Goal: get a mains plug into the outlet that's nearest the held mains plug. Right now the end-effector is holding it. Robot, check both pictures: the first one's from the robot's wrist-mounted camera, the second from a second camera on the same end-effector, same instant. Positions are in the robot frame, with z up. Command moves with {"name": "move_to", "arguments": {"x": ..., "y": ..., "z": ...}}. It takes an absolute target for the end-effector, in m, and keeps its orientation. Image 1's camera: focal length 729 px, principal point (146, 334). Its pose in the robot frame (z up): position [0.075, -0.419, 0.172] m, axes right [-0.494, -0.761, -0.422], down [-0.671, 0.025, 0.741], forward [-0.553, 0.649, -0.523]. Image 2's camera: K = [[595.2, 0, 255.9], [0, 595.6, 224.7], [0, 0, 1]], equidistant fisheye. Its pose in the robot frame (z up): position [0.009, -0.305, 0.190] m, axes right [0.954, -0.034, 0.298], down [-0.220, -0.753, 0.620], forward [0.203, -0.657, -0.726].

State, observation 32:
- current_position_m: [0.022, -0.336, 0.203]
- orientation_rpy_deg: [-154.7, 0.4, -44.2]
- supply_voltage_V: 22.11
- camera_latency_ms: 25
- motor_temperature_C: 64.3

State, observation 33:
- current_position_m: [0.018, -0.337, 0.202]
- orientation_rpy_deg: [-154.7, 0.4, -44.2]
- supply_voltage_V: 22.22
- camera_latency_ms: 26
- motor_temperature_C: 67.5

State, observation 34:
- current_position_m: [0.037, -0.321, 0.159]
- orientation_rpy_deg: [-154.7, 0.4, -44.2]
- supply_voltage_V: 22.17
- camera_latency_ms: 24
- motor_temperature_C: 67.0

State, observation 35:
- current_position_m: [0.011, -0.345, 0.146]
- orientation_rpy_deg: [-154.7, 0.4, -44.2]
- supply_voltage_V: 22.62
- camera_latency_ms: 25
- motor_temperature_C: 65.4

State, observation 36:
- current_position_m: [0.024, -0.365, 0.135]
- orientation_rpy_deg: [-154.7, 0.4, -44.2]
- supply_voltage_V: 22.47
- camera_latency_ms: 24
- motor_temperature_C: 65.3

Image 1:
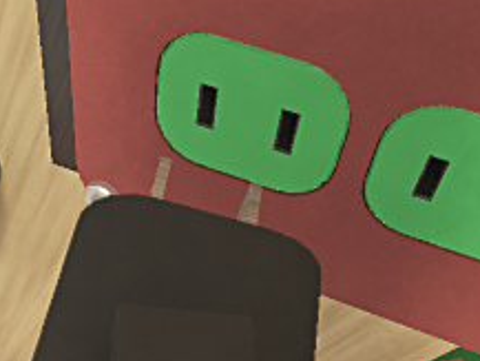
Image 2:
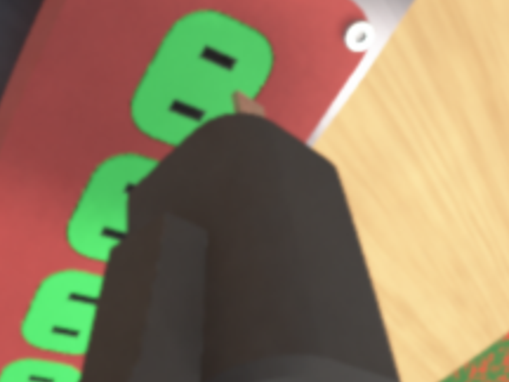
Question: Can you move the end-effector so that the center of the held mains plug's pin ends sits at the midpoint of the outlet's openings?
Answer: {"name": "move_to", "arguments": {"x": 0.024, "y": -0.365, "z": 0.120}}
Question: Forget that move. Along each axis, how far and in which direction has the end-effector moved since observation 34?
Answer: [-0.013, -0.044, -0.024]
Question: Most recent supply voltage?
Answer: 22.47 V
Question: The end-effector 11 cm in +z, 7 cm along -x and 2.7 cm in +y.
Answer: {"name": "move_to", "arguments": {"x": -0.046, "y": -0.338, "z": 0.245}}
